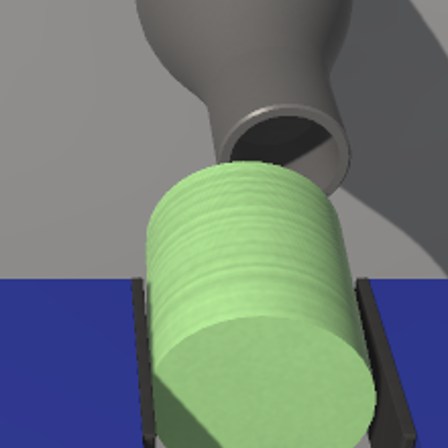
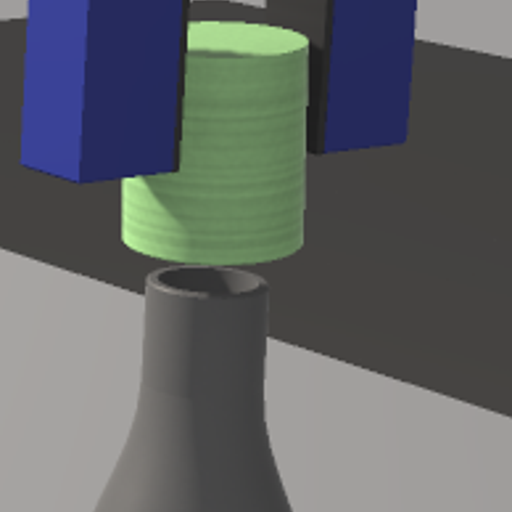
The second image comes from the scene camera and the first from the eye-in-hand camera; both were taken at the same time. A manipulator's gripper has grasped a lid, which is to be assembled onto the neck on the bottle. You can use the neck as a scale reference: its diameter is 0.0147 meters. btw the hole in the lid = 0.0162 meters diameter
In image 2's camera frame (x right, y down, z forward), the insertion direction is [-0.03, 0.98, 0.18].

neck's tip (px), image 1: (284, 161)
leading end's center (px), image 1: (243, 239)
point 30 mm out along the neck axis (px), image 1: (330, 354)
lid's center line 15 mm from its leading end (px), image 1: (253, 336)
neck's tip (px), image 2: (207, 280)
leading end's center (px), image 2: (212, 241)
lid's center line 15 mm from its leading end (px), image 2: (214, 115)
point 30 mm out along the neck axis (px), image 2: (221, 32)
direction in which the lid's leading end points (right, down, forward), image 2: [0.01, 0.98, 0.21]
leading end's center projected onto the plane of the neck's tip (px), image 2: (209, 296)
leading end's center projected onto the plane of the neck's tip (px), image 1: (236, 202)
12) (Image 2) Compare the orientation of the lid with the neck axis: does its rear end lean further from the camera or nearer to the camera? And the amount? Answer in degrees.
1.8° nearer
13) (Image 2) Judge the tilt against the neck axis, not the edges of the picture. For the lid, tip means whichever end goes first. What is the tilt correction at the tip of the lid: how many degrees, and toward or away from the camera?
1.8° toward the camera
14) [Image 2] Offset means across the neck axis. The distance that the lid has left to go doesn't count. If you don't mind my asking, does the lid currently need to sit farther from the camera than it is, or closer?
farther
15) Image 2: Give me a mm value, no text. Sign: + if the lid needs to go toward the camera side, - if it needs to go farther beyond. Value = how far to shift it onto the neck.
-7
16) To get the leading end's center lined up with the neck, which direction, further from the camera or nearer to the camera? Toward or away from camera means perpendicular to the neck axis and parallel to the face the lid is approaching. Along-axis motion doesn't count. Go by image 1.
nearer
